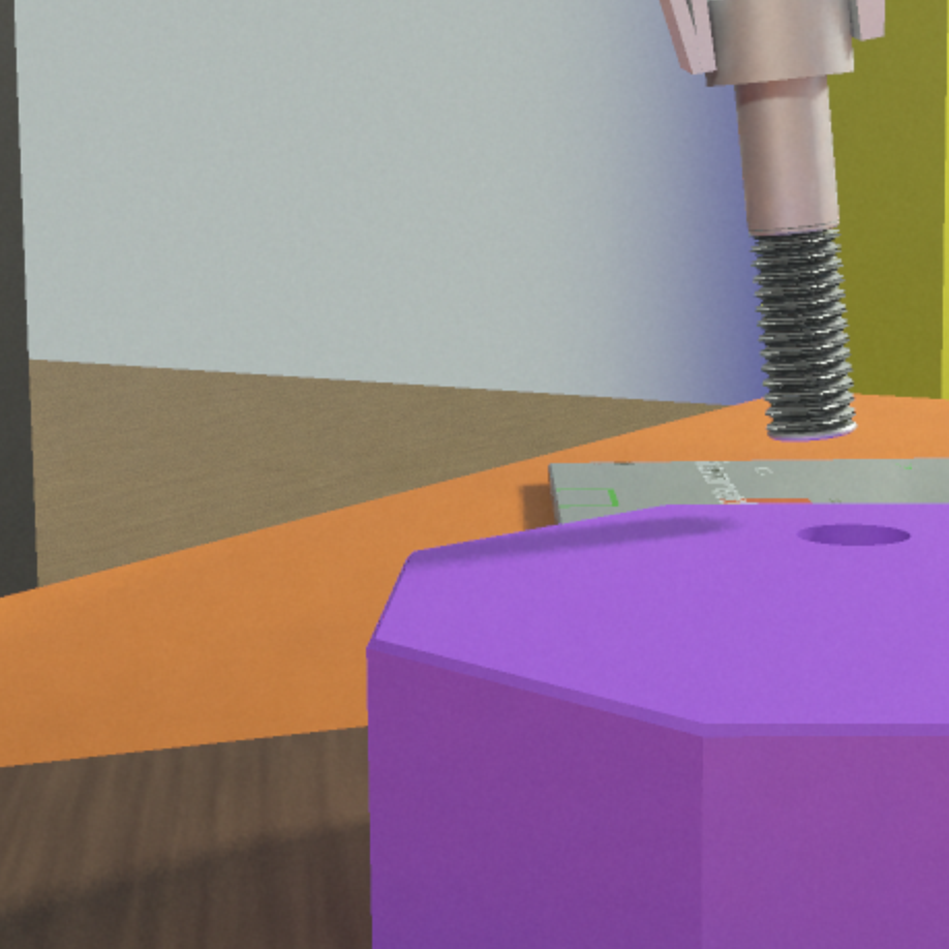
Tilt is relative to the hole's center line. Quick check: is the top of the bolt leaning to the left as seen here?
Yes.

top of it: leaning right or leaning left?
left

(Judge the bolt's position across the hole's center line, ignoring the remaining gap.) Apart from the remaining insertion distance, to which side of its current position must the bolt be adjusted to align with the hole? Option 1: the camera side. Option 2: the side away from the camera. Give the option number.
1

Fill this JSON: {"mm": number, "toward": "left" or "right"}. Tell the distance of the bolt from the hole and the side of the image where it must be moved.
{"mm": 4.4, "toward": "right"}

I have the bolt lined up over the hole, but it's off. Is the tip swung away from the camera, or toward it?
Away from the camera.

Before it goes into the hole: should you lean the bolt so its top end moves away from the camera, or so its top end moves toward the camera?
away

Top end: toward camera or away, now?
toward
